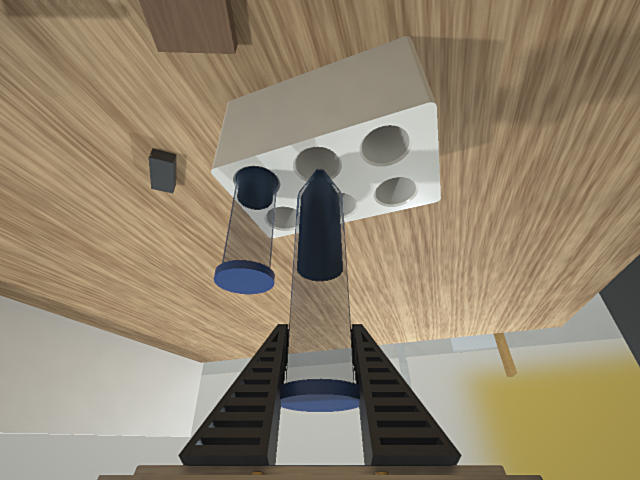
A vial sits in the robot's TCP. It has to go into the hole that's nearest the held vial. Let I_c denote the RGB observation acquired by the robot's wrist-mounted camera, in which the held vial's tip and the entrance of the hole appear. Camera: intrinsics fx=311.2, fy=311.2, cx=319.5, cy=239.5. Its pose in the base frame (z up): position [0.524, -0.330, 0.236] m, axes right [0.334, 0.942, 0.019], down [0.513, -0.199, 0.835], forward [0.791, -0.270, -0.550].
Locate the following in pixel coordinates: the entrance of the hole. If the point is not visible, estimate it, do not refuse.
(317, 166)

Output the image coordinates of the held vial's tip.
(320, 172)

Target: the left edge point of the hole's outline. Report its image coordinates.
(295, 166)

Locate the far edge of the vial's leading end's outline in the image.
(320, 176)

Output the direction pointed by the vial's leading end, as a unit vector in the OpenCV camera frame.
[0.00, -0.79, 0.62]

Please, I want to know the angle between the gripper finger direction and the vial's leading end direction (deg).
19°

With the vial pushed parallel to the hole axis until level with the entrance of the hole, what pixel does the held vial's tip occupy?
(319, 169)

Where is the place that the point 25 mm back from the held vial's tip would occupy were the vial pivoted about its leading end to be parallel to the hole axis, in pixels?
(320, 200)

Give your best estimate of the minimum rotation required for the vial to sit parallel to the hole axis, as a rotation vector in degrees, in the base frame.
[1, 5, 0]

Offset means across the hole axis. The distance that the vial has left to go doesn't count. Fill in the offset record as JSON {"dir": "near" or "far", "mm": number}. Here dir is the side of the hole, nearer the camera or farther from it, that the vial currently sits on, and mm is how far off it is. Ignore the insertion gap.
{"dir": "far", "mm": 2.8}

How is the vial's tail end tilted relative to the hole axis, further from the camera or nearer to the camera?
Nearer

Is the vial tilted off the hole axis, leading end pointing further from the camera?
Yes

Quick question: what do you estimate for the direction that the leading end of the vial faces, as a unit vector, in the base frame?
[0.09, -0.01, -1.00]

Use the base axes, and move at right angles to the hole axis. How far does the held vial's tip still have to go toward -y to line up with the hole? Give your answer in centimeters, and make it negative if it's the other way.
+0.06

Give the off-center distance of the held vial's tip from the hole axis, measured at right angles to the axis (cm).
0.32 cm
